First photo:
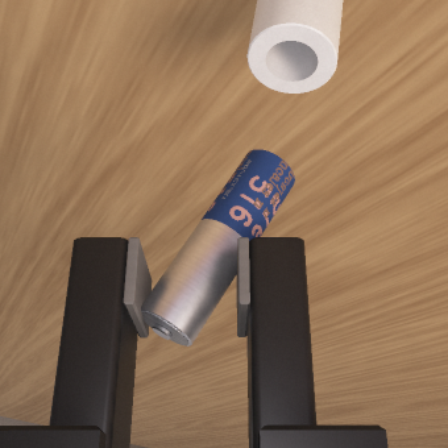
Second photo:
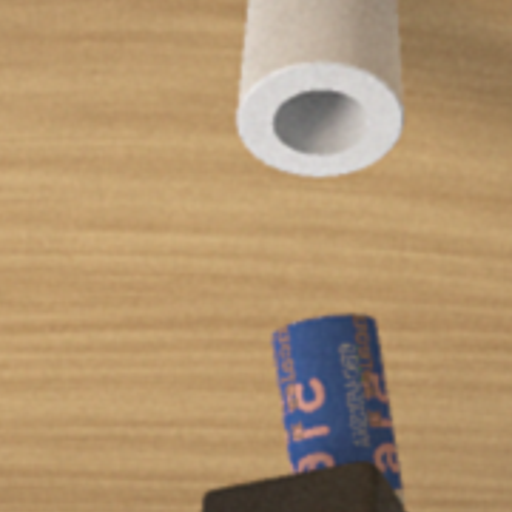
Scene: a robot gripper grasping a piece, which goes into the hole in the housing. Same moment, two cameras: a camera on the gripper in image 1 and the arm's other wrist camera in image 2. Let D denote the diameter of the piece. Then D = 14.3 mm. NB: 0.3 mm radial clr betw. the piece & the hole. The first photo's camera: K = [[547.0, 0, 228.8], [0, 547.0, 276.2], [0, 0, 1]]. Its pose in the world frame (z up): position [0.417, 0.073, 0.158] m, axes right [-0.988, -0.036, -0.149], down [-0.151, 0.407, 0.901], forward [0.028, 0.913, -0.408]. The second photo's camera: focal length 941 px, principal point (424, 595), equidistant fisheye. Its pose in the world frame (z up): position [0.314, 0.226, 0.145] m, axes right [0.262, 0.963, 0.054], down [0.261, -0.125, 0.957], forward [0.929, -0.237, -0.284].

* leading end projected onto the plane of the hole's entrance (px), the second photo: (323, 130)
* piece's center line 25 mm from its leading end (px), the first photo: (220, 243)
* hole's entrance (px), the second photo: (320, 123)
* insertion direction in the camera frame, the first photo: [0.15, -0.90, 0.41]
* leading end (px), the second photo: (323, 326)

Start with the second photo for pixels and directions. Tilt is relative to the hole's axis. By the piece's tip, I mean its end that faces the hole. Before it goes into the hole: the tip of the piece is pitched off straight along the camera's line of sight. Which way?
Toward the lens
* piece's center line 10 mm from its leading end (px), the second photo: (334, 398)
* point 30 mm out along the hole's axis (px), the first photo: (279, 146)
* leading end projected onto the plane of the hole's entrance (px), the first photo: (286, 61)
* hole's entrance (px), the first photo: (291, 61)

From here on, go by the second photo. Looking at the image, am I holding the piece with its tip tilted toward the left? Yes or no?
Yes
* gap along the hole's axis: 37.4 mm
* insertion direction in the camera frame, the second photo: [-0.05, -0.96, 0.28]
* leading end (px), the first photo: (270, 169)
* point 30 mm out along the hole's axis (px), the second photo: (319, 276)

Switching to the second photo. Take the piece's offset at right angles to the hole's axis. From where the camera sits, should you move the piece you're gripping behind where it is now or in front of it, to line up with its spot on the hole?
In front
